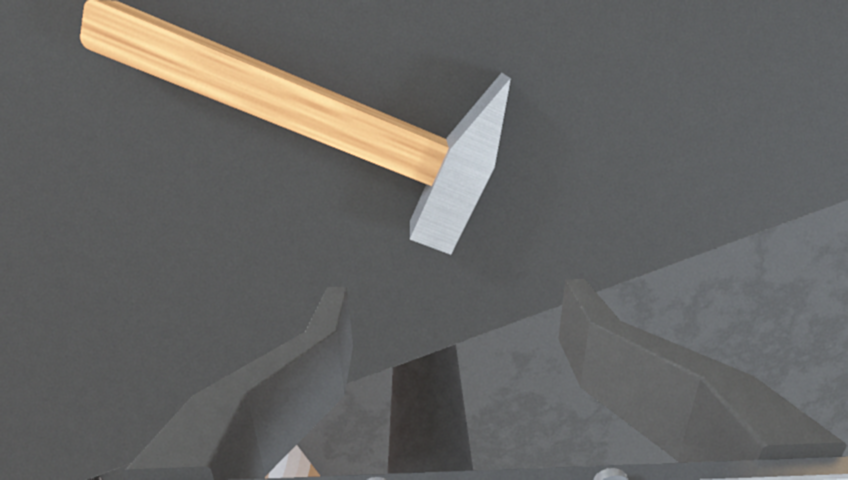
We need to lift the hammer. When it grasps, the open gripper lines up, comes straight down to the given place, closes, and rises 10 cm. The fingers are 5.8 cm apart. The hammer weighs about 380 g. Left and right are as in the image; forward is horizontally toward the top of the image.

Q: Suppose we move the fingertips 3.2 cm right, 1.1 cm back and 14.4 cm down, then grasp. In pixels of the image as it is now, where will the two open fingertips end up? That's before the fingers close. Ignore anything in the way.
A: [439, 186] and [543, 183]

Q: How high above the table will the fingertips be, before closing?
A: 0.4 cm

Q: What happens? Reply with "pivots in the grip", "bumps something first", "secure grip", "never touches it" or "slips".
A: bumps something first

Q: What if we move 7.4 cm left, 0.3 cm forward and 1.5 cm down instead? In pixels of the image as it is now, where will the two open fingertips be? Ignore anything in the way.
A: [103, 284] and [301, 277]

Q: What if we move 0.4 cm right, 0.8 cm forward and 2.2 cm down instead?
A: [368, 255] and [556, 249]

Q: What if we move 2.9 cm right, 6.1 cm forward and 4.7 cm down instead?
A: [449, 64] and [635, 59]
